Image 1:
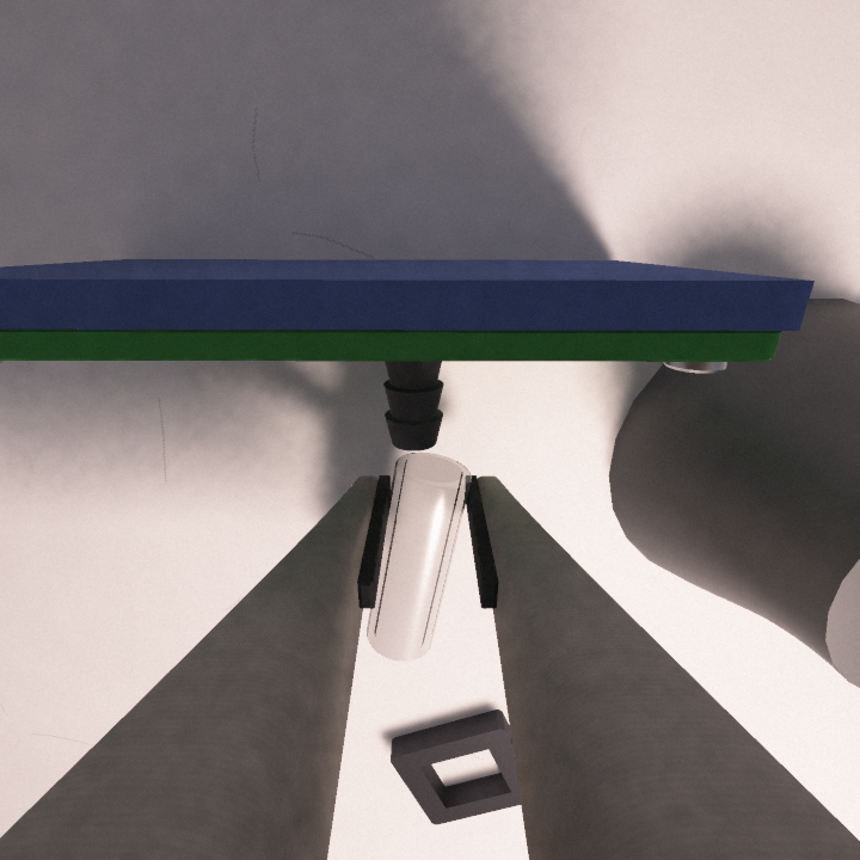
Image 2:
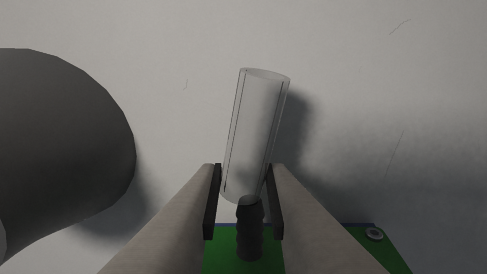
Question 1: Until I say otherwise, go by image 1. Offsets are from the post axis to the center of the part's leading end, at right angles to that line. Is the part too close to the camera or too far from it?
Too close
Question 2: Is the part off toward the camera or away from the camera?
toward the camera
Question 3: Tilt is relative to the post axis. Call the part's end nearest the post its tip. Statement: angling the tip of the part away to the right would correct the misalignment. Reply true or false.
false
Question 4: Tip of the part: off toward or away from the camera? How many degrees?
Away, 1.6°
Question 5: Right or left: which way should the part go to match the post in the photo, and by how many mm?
Left, 3 mm
